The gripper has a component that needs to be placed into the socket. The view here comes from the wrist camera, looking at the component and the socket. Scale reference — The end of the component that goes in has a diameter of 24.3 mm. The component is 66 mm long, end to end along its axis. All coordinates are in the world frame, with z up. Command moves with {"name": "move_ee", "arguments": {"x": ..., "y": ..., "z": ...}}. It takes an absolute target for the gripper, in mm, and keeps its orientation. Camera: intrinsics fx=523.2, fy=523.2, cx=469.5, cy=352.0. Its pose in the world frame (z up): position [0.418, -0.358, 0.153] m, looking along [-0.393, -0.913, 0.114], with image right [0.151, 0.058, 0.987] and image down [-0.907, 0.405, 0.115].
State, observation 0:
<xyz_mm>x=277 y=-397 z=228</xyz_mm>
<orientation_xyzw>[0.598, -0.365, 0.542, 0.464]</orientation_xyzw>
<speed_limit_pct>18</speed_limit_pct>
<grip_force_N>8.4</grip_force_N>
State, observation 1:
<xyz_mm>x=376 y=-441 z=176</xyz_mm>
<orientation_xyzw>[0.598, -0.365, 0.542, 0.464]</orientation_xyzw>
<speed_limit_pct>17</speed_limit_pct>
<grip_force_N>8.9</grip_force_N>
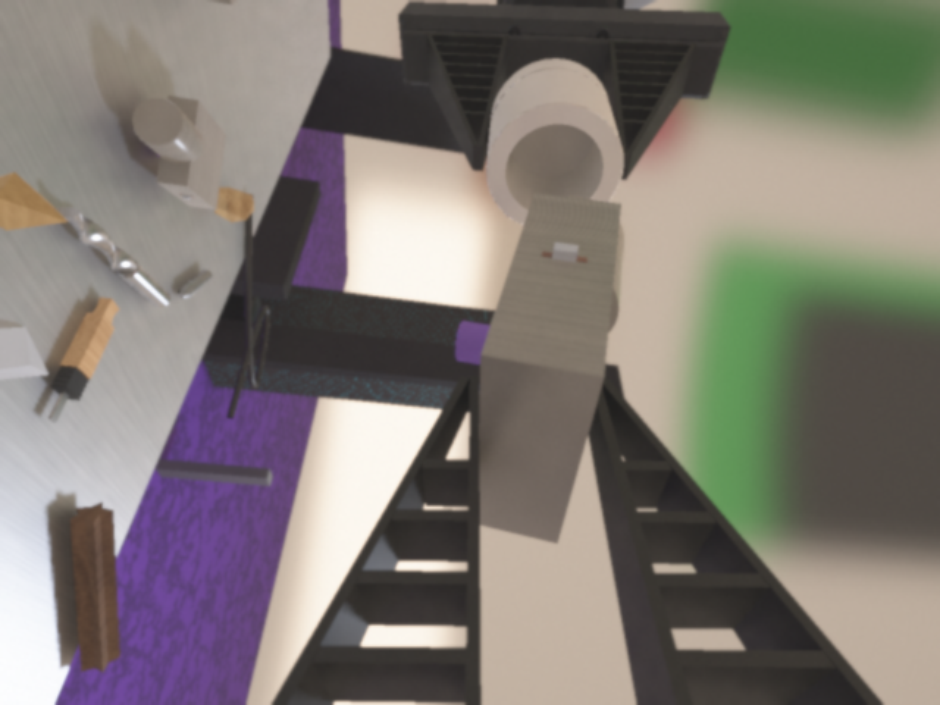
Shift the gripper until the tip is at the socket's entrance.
{"name": "move_ee", "arguments": {"x": 389, "y": -466, "z": 173}}
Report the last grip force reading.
8.9 N
